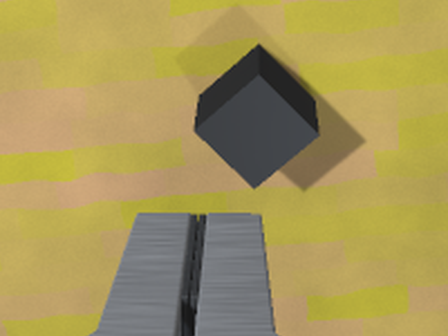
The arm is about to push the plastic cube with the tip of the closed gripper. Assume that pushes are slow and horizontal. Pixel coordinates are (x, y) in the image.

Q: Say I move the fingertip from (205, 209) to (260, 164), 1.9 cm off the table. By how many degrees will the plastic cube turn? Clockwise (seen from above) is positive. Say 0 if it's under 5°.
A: -27
